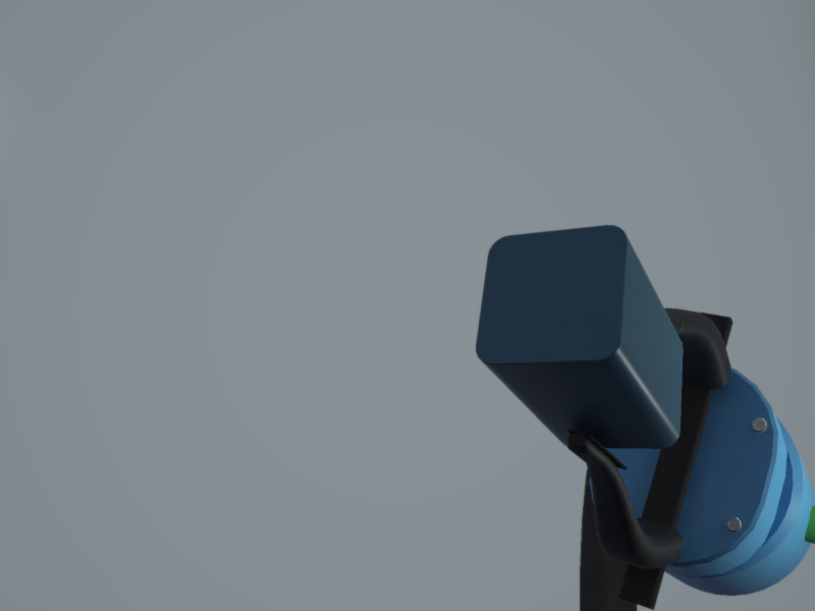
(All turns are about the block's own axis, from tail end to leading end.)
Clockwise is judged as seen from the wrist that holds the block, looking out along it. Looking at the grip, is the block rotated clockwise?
Yes
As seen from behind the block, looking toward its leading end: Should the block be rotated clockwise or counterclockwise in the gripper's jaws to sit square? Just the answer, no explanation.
Counterclockwise
